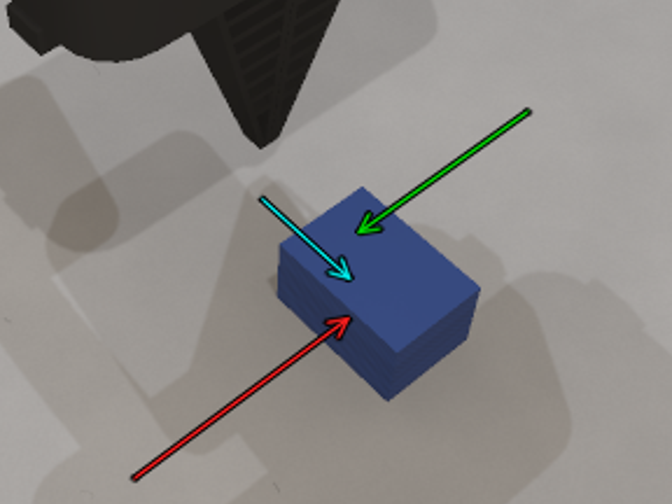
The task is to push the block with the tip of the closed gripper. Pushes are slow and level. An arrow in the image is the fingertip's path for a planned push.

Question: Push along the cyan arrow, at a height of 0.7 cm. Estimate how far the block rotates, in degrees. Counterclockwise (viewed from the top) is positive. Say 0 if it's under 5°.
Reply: 0
